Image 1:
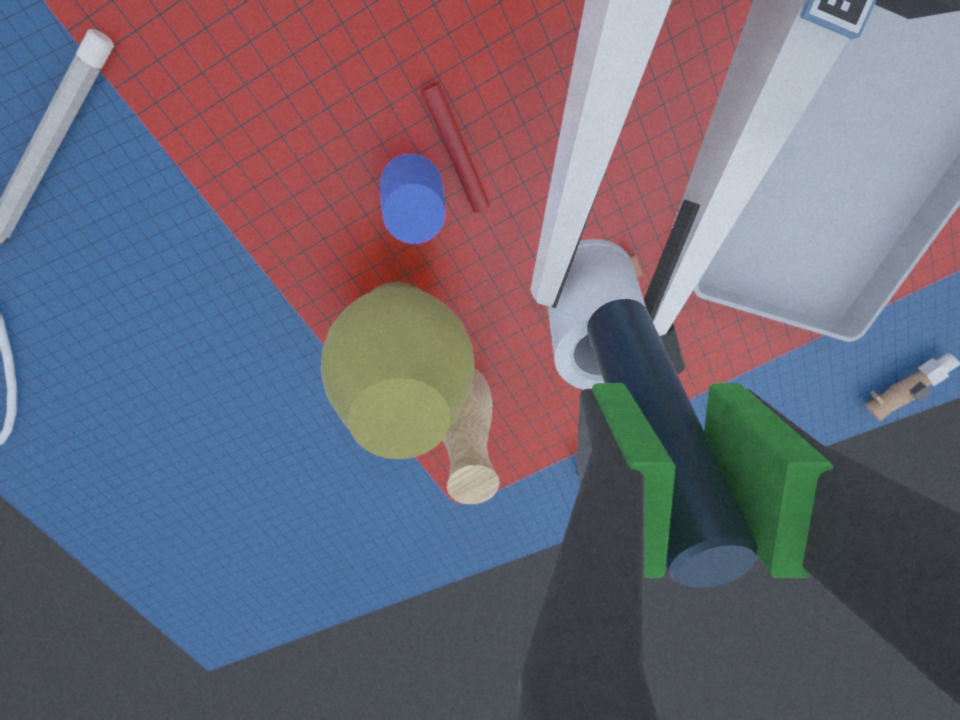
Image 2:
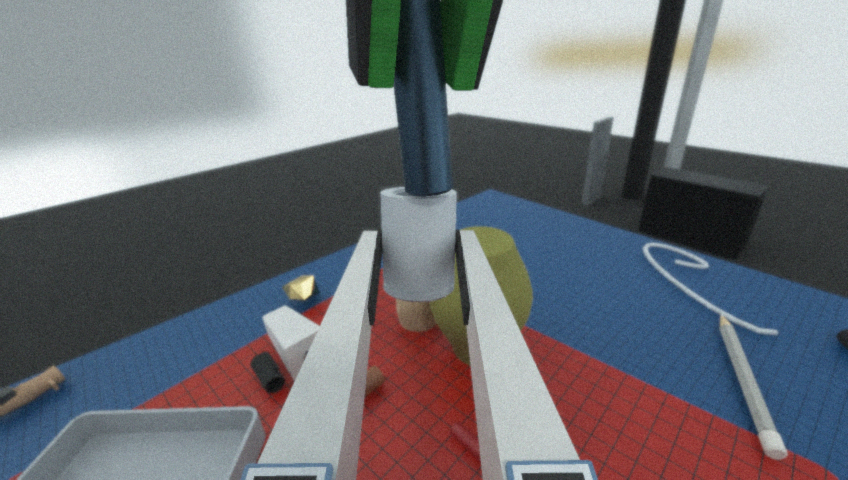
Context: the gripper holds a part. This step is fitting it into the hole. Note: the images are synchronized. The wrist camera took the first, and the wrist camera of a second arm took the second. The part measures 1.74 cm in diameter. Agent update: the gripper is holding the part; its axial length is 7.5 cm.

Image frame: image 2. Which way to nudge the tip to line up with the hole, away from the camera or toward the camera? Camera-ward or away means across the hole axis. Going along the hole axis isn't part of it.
away
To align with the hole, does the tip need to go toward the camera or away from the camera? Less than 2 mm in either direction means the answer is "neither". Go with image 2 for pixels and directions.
away
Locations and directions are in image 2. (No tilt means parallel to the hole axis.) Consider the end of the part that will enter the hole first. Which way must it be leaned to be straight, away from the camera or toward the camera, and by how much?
Toward the camera, 2°
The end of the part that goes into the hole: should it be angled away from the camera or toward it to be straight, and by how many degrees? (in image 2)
Toward the camera, 2°
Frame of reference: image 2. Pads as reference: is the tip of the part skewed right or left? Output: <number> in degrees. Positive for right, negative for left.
6
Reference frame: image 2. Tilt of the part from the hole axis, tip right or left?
right
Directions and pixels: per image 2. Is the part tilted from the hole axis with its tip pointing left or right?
right
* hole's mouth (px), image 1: [605, 355]
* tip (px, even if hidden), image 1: [616, 321]
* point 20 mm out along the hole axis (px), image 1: [615, 404]
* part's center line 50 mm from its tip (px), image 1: [674, 464]
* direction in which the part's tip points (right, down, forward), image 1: [-0.10, -0.67, 0.73]
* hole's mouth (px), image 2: [418, 192]
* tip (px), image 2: [429, 191]
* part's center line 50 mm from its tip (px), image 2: [415, 37]
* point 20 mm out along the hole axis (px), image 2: [418, 139]
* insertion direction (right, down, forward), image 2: [0.00, 0.96, 0.28]
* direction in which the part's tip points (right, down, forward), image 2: [0.09, 0.95, 0.31]
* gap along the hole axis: 2.5 mm
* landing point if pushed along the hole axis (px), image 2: [429, 198]
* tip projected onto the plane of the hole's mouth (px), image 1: [615, 315]
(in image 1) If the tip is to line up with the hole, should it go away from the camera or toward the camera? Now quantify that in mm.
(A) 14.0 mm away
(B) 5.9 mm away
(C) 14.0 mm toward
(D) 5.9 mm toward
A
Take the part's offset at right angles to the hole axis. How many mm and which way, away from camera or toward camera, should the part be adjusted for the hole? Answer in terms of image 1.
14.0 mm away from the camera.
